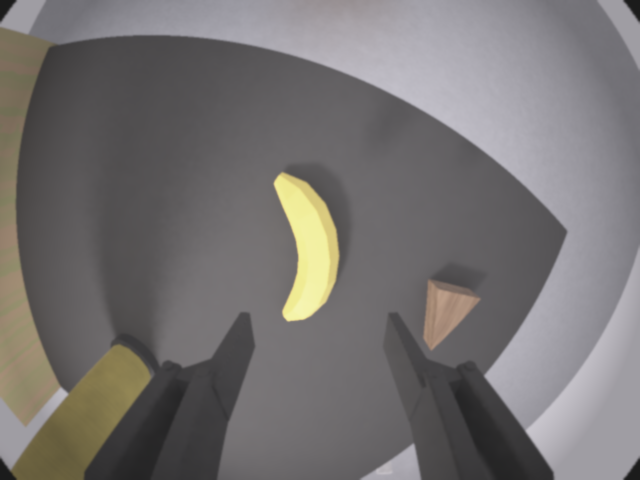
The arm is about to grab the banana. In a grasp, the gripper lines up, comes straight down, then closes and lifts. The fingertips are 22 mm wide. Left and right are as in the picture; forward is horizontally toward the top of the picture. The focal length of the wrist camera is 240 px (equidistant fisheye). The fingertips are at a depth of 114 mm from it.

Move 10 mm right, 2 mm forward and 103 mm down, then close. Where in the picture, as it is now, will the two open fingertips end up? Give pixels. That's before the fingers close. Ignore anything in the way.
[291, 260] and [367, 260]

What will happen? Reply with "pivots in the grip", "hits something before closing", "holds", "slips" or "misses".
holds

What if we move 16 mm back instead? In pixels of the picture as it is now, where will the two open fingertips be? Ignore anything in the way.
[256, 353] and [381, 353]

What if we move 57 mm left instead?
[163, 319] and [274, 332]

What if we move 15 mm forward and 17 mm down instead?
[256, 289] and [381, 289]

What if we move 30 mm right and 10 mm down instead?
[311, 321] and [429, 315]
